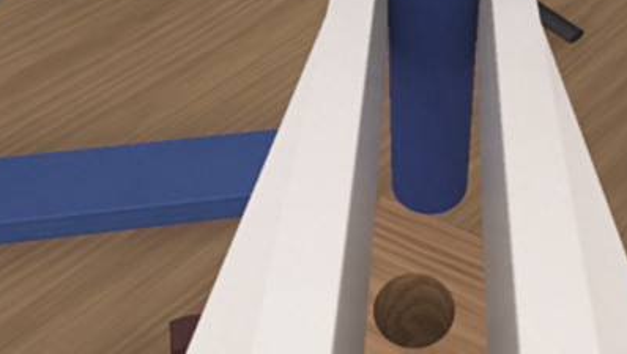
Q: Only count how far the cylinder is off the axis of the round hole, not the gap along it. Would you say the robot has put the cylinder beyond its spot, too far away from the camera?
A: Yes
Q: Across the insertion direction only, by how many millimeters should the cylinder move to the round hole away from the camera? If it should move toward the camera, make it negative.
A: -6.8 mm
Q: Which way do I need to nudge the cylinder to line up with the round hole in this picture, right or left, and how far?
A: Left, 1.9 mm
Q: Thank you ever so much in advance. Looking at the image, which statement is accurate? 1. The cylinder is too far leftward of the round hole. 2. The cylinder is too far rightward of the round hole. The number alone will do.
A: 2
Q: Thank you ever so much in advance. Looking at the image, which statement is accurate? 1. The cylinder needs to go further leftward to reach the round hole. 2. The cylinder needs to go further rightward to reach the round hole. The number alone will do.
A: 1
